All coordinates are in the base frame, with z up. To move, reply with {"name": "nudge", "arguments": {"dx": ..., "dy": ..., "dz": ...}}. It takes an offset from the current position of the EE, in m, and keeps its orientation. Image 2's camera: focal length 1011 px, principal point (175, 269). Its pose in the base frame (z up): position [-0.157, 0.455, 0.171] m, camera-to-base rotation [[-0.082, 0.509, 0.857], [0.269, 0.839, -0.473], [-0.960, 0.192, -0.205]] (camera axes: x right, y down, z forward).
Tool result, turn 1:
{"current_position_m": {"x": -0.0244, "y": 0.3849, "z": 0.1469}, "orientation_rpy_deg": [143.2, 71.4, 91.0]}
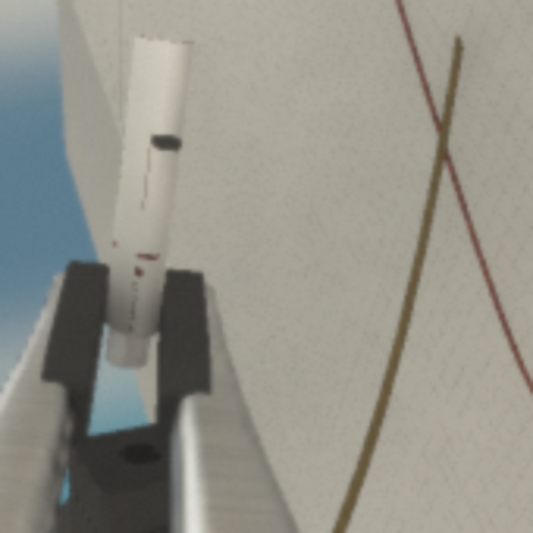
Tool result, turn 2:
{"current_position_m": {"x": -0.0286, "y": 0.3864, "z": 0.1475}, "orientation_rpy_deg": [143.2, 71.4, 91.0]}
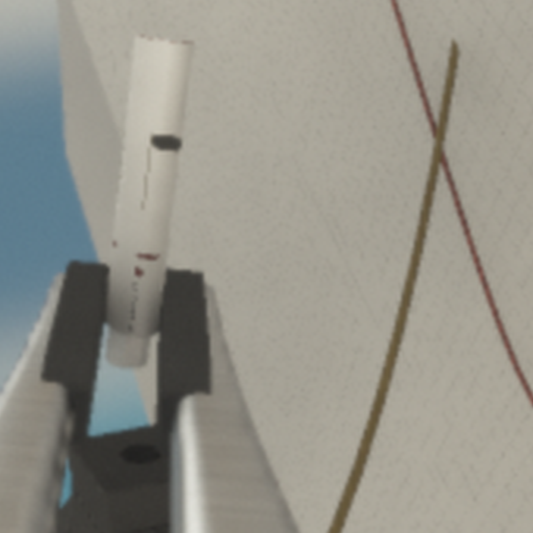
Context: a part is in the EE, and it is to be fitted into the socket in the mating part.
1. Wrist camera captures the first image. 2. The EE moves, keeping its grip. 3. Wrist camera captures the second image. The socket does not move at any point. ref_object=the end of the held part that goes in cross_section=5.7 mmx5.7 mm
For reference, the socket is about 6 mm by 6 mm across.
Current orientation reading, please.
[143.2, 71.4, 91.0]
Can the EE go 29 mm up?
{"name": "nudge", "arguments": {"dx": 0.0000, "dy": 0.0000, "dz": 0.0290}}
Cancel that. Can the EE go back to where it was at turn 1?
{"name": "nudge", "arguments": {"dx": 0.0042, "dy": -0.0015, "dz": -0.0006}}
